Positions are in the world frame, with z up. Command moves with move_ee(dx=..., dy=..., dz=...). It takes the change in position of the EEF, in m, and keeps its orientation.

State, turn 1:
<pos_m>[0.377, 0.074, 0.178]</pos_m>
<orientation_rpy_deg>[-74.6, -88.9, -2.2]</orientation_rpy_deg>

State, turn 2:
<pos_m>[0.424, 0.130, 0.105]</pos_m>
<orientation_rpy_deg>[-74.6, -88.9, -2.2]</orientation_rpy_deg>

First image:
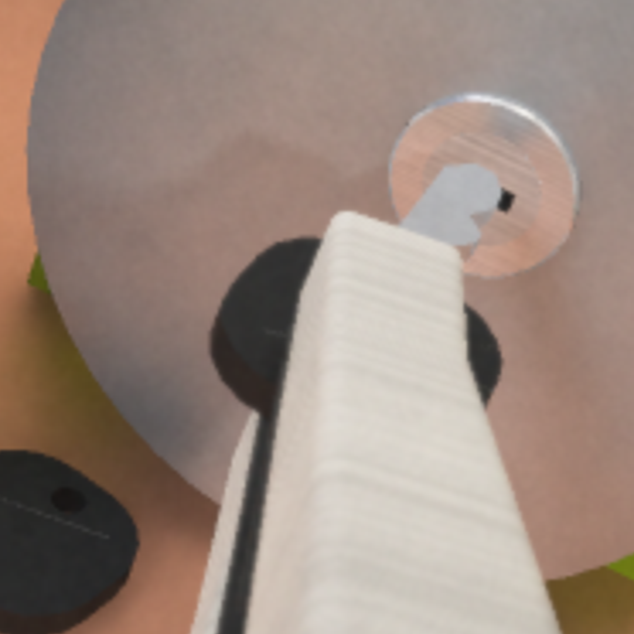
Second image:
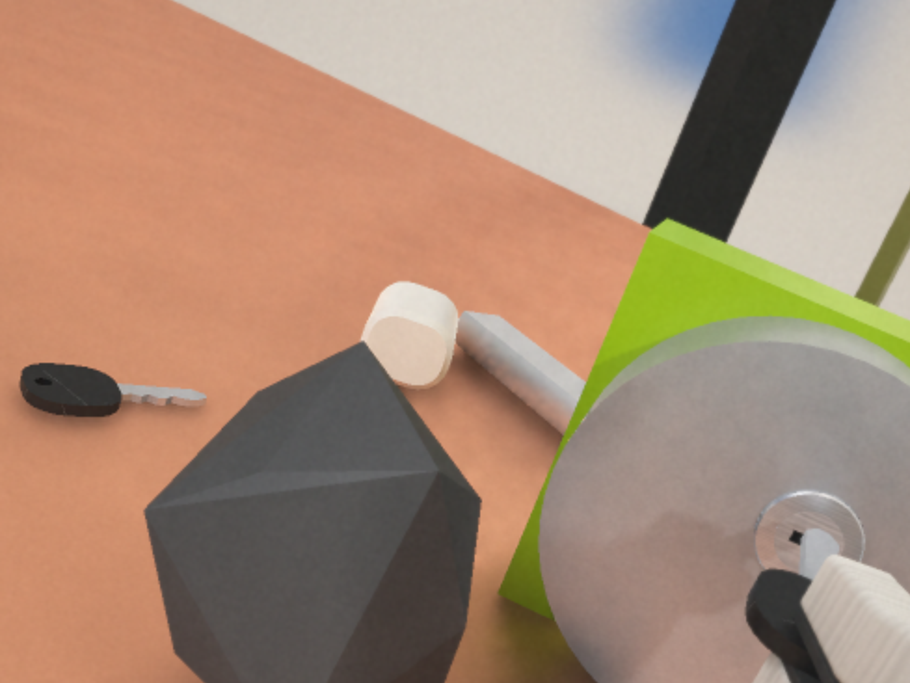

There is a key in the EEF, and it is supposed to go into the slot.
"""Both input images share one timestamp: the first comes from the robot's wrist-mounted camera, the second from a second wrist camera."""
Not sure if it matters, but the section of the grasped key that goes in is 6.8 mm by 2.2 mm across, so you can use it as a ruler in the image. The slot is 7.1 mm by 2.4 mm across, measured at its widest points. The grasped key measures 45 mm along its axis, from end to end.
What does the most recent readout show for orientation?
[-74.6, -88.9, -2.2]

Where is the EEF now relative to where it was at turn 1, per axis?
[0.047, 0.056, -0.073]
